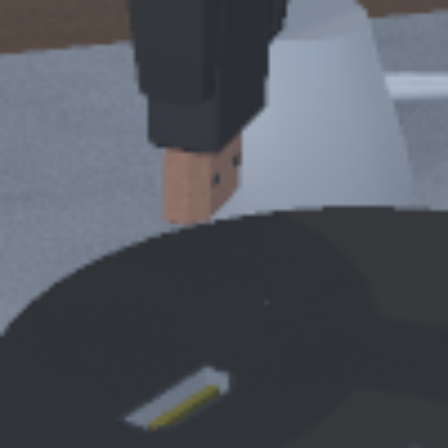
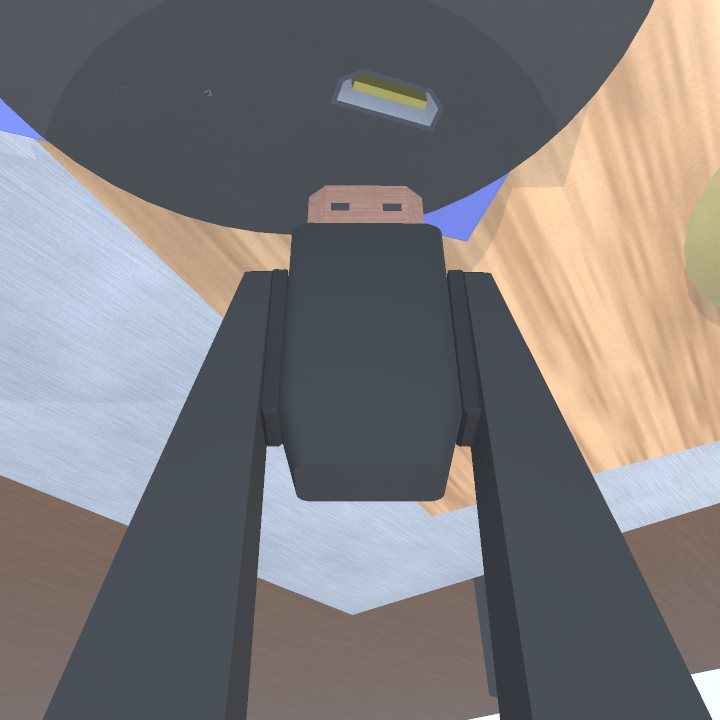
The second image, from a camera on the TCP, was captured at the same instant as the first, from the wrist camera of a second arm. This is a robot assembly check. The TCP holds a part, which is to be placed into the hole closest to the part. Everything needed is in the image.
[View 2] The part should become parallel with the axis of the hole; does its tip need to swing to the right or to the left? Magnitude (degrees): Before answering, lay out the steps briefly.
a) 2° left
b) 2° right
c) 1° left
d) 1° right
Tip at (365, 198)
30 mm back along its center line: (369, 393)
If it were straight, that would be at (378, 396)
The difference has a component of 9.2 px to the left
At about 10.02 px/mm, that's 9.2 / 10.02 = 0.9 mm
Its tail end leans asin(0.9 / 30) = 2° that way, so its tip points to the right
Final answer: a

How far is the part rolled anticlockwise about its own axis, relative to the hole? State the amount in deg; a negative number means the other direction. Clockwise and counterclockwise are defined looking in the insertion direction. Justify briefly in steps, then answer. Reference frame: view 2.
Across its tip, its midline runs from (309, 198) to (421, 199)
Matched to the hole, that would run from (311, 184) to (417, 213)
So it's rolled about 18° anticlockwise
Final answer: 18

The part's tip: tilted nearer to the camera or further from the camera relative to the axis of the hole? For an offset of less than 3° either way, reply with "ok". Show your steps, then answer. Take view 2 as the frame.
Tip at (365, 198)
30 mm back along its center line: (369, 393)
If it were straight, that would be at (378, 396)
The difference has a component of 3.8 px nearer to the camera
At about 5.75 px/mm, that's 3.8 / 5.75 = 0.7 mm
Its tail end leans asin(0.7 / 30) = 1° that way, so its tip points further from the camera
Final answer: ok

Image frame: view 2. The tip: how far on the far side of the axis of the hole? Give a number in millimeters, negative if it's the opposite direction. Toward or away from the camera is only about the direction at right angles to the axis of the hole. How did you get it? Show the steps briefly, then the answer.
View 2: tip at (365, 198), hole at (390, 98)
View 1: tip at (205, 202), hole at (184, 399)
Let g be the gap along the axis, d the offset away from view 2's camera, and s the offset to the right in view 2
s ≈ -4.5 mm
In view 2 it looks 11.3 mm out along the axis: 0.55 g + 0.84 d + 0.03 s = 11.3
In view 1 it looks 21.6 mm out along the axis: 0.86 g + 0.13 d - 0.5 s = 21.6
Solving: g = 22.7 mm, d = -1.2 mm
Final answer: -1.2
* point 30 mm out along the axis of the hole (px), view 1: (183, 156)
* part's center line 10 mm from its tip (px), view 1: (208, 117)
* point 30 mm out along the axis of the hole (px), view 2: (406, 243)
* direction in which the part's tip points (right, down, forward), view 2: [-0.01, -0.78, 0.63]
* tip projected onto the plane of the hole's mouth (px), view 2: (358, 94)
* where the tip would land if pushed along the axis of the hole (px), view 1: (204, 381)
